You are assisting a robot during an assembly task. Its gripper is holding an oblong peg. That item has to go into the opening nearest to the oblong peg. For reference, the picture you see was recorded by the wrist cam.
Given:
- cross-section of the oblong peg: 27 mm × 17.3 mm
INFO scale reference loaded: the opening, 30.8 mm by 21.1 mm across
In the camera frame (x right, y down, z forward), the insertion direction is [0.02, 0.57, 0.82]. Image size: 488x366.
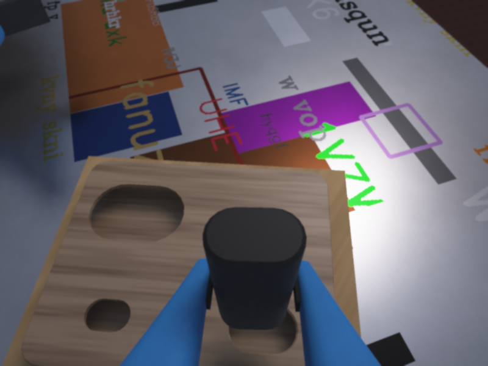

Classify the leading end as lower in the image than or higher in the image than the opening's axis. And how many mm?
higher, 2.2 mm
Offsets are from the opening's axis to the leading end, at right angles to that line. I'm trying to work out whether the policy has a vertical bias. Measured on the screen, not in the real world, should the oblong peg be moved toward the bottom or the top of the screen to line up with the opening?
Bottom
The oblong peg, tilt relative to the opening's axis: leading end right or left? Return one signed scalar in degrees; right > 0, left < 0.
0
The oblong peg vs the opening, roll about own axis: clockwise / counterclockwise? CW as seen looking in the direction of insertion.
counterclockwise
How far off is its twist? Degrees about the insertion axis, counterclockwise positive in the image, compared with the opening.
+3
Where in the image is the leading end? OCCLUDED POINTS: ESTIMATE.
[252, 308]
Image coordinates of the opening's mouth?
[262, 327]
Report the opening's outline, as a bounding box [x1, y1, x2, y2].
[228, 303, 296, 353]
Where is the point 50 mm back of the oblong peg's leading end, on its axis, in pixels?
[253, 259]
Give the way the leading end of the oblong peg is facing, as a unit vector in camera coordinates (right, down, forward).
[0.01, 0.57, 0.82]
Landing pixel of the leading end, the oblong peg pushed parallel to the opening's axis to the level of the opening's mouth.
[252, 322]
